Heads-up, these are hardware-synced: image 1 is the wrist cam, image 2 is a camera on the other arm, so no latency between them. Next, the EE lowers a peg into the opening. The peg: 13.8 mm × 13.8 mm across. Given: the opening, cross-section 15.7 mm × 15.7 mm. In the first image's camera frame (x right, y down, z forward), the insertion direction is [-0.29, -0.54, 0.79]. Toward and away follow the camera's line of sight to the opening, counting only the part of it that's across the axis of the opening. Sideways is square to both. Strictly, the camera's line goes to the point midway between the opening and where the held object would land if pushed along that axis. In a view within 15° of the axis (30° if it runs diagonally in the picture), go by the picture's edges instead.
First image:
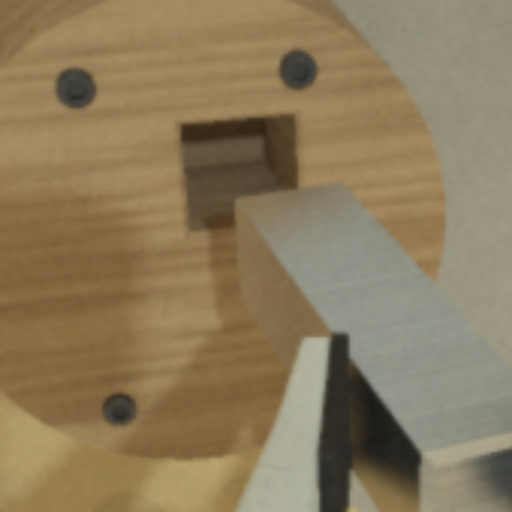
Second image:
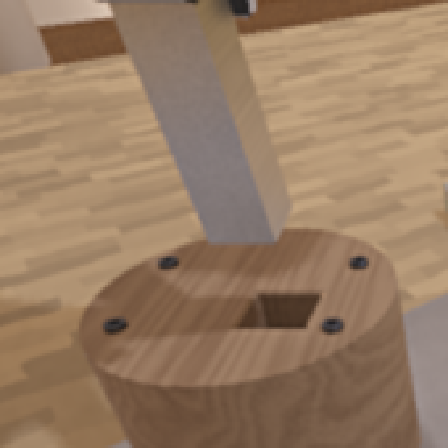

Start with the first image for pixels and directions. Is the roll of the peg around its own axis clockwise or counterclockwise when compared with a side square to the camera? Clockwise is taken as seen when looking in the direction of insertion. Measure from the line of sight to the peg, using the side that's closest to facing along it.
Clockwise

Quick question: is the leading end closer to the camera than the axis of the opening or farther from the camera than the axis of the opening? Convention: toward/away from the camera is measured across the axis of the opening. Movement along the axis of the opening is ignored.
Farther

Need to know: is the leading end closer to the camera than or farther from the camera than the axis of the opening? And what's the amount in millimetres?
1 mm farther

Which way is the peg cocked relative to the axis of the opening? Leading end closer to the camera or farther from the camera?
Closer

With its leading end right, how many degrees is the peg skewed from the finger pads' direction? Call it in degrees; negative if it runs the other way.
-23
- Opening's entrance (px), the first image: [243, 176]
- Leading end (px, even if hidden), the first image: [288, 238]
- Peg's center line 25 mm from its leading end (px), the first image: [360, 332]
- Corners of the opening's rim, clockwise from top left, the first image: [180, 126], [296, 115], [301, 222], [190, 234]
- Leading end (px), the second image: [253, 229]
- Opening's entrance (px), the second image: [279, 308]
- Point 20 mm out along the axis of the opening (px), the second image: [257, 229]
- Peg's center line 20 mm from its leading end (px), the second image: [221, 139]
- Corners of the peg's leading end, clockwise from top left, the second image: [234, 214], [288, 213], [274, 244], [217, 245]
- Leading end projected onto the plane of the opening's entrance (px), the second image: [277, 312]
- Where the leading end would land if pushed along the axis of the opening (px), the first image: [256, 174]

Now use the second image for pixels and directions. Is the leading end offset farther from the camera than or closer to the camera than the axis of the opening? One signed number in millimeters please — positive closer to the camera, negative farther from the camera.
2

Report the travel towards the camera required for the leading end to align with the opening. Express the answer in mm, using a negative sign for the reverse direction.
-2
